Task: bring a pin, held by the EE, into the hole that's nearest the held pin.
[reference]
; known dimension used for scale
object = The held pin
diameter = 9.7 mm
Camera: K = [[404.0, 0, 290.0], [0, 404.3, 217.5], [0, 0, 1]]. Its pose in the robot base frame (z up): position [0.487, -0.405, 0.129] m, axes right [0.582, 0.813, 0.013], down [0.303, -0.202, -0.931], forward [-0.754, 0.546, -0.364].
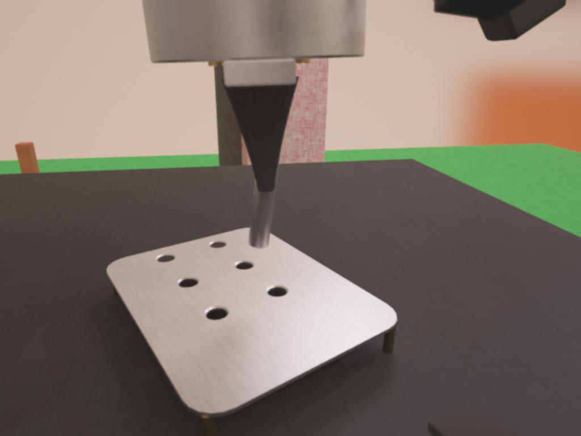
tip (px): (258, 245)
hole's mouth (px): (277, 290)
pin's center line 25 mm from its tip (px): (264, 195)
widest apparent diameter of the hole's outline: 19 px
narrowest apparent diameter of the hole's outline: 10 px
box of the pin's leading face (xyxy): [250, 241, 266, 249]
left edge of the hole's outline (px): (267, 290)
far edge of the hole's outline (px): (276, 285)
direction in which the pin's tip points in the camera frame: [-0.13, 0.92, 0.36]
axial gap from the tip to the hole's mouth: 28 mm
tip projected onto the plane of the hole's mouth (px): (259, 297)
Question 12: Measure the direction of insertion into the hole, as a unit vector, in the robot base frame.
[0.00, 0.00, -1.00]
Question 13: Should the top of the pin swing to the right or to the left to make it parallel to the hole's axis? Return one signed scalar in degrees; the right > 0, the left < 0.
-7.0
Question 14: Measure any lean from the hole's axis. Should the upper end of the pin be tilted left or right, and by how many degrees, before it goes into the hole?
Left, 7.0 degrees
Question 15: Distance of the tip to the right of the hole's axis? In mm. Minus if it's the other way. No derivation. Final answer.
-9
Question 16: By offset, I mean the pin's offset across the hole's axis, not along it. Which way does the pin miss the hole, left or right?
left
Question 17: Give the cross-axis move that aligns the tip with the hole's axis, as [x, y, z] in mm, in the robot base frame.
[0.1, 10.7, 0.0]
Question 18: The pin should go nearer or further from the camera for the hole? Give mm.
Further, 6 mm.
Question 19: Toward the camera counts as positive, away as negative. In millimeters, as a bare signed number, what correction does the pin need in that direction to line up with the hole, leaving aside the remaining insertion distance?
-6
